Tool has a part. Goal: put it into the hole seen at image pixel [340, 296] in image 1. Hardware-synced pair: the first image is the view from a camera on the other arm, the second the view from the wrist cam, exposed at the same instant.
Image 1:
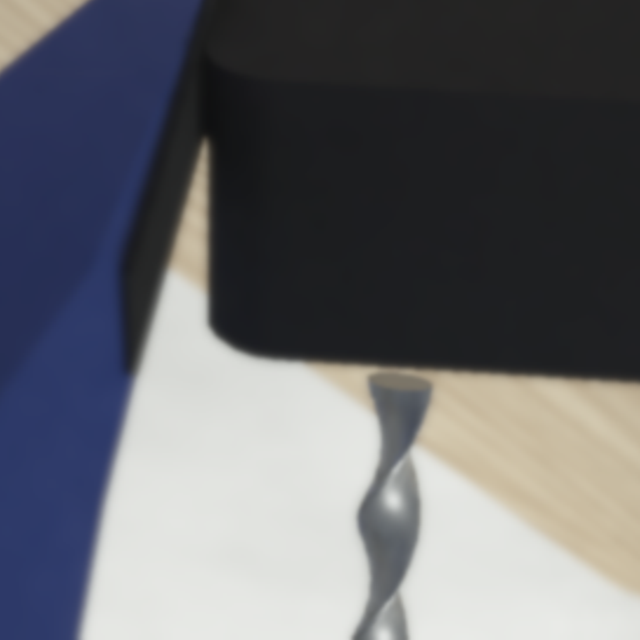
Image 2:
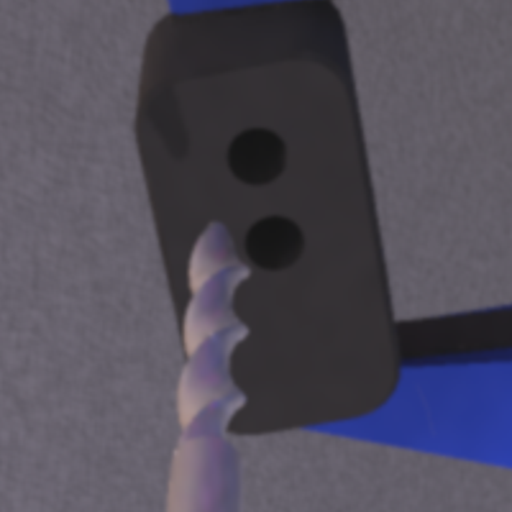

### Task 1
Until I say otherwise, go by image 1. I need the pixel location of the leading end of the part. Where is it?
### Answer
(400, 380)

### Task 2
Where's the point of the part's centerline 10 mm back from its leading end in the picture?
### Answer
(388, 523)

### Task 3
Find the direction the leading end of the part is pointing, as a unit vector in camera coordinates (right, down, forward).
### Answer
[0.08, -0.93, -0.35]

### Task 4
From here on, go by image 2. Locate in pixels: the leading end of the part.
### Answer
(221, 248)

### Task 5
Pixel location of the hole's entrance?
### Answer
(257, 156)

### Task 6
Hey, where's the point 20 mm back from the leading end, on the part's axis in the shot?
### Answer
(213, 369)

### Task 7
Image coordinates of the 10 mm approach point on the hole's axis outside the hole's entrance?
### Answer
(258, 210)

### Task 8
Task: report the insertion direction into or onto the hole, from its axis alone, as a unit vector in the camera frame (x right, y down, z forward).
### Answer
[0.06, -0.51, 0.86]

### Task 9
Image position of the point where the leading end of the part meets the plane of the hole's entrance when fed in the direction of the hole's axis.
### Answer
(221, 208)

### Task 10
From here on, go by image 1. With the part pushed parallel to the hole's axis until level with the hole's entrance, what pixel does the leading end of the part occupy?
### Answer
(404, 270)

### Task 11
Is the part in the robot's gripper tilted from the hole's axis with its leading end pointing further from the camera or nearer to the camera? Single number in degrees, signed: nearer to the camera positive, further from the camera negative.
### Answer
1

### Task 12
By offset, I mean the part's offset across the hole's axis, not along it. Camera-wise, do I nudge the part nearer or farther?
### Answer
nearer

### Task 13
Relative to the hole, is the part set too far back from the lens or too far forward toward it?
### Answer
Too far back from the lens, 3.0 mm.

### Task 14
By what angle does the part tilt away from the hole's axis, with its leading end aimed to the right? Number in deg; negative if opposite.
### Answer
2
